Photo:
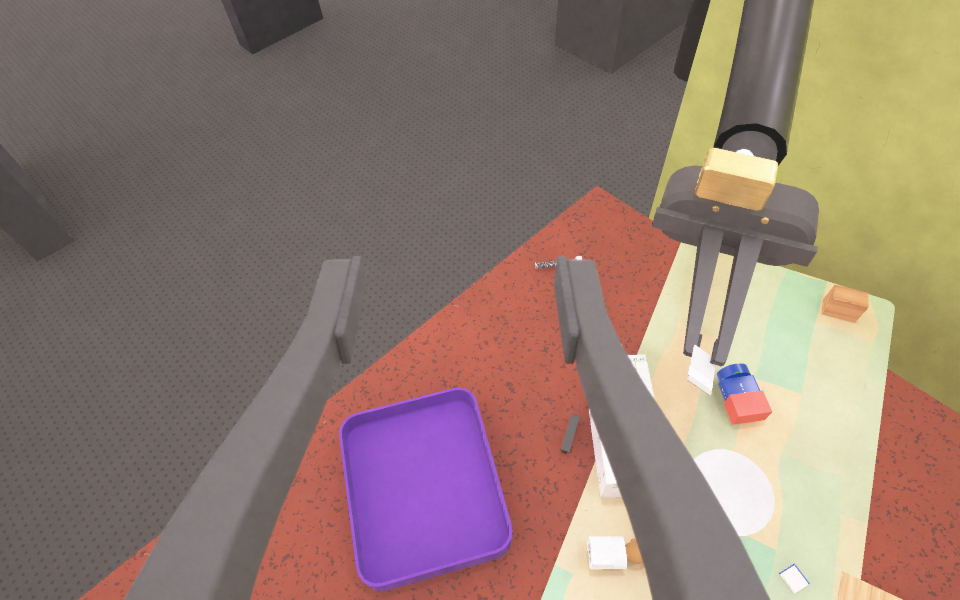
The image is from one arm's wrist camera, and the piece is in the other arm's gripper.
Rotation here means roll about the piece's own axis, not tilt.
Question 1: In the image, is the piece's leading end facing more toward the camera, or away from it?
Toward

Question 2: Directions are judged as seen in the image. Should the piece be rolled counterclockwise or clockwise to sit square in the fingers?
Counterclockwise
